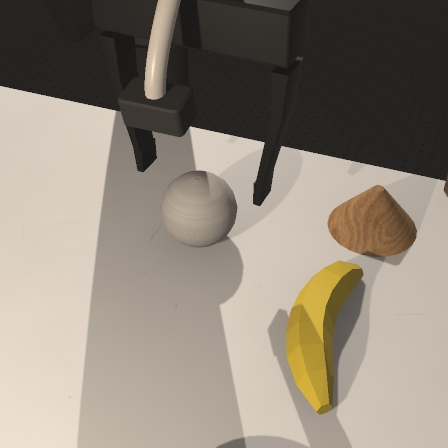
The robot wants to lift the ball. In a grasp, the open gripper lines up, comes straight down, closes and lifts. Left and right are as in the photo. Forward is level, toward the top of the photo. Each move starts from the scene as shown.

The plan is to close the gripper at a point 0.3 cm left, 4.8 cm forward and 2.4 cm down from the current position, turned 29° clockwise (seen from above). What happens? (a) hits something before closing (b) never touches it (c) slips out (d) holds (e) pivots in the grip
a

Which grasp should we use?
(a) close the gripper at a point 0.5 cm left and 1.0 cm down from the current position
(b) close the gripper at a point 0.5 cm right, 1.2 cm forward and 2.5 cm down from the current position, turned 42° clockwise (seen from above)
(b)

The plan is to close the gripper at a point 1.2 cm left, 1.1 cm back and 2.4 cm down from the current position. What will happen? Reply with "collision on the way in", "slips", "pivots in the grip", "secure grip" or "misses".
secure grip
